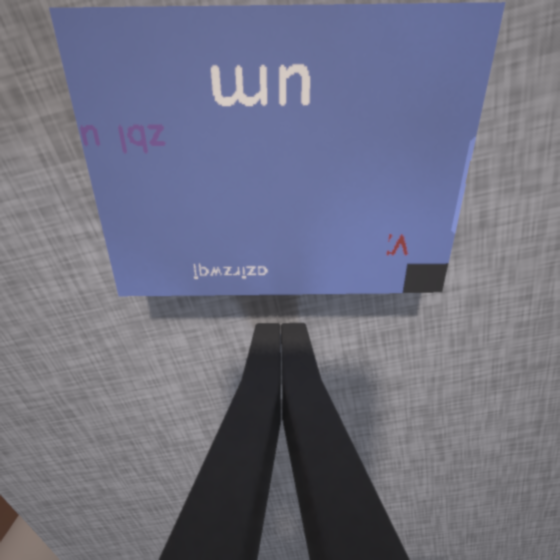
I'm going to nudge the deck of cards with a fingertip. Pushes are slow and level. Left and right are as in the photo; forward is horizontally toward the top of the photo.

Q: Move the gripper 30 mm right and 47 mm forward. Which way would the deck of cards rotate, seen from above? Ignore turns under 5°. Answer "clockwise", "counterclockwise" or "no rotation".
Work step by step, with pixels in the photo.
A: The push goes from [280, 343] to [391, 199].
In the photo, it goes mostly up.
The center of mass is at [278, 170].
The push's line passes right of the center of mass.
Pushing up, right of the center of mass, turns it counterclockwise.
Answer: counterclockwise
